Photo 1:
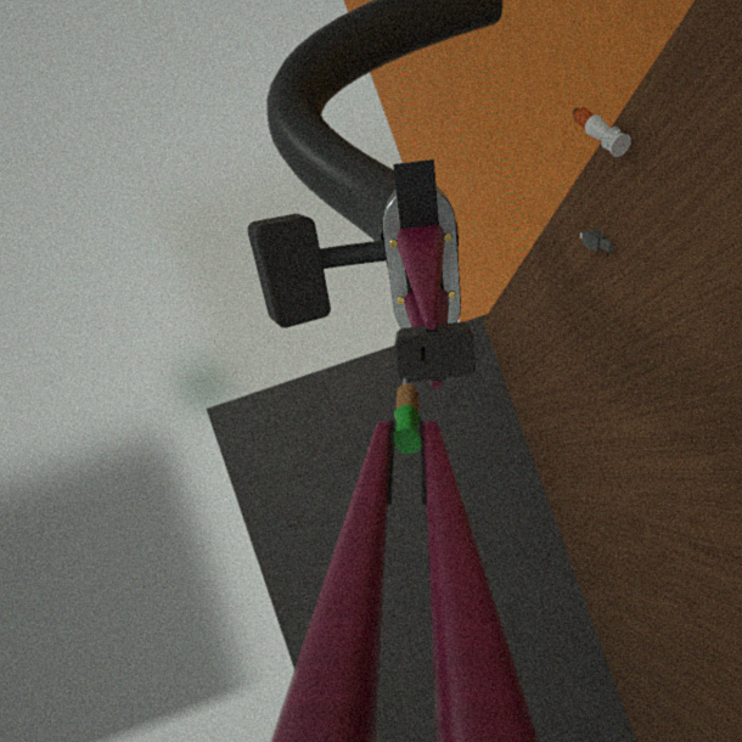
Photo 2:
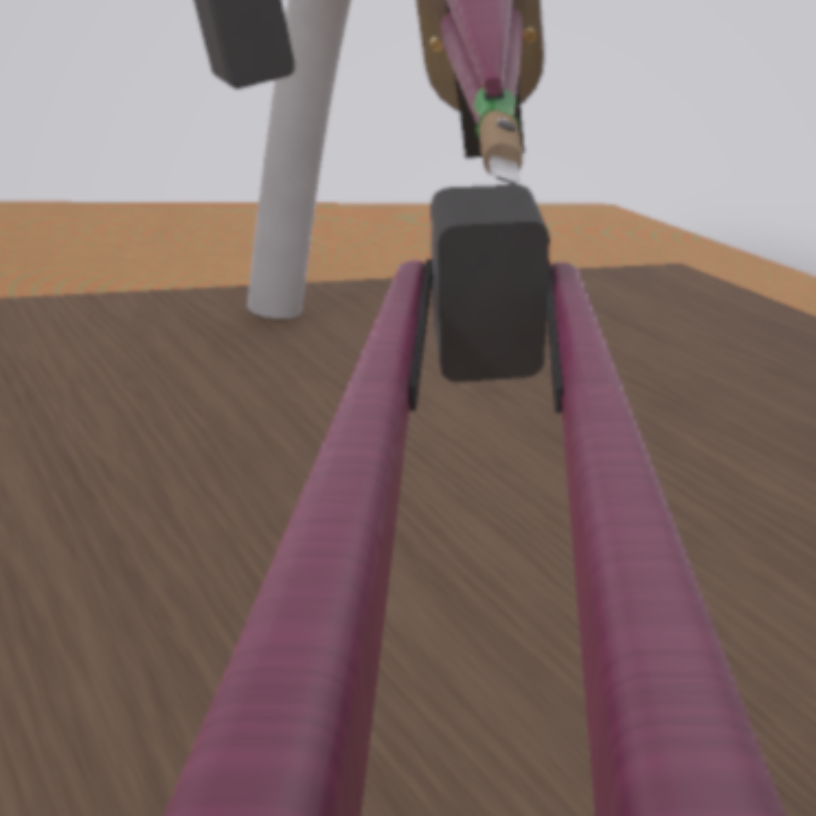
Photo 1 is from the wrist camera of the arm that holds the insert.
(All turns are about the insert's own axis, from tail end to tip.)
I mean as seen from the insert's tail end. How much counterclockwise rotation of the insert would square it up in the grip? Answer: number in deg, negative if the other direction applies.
-25
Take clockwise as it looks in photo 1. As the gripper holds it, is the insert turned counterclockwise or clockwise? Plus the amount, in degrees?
Counterclockwise, 25°
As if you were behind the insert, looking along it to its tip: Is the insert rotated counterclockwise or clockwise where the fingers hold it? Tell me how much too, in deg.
Counterclockwise, 25°
